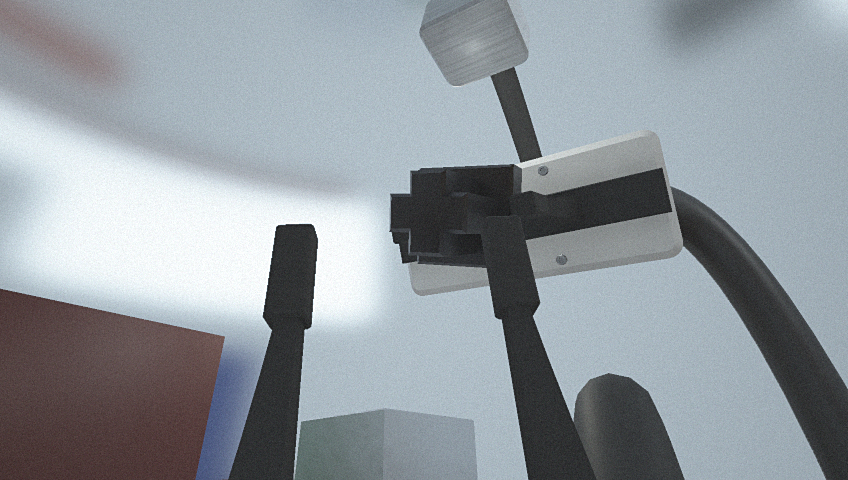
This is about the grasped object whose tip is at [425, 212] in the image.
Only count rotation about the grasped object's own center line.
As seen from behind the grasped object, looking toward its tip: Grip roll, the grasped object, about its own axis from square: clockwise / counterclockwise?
Counterclockwise
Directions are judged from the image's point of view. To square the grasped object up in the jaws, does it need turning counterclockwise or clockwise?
Counterclockwise
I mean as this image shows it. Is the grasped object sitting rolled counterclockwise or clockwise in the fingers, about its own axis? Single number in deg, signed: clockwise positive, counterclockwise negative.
12.8
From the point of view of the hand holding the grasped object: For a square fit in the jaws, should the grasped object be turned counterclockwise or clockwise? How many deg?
12.8° clockwise
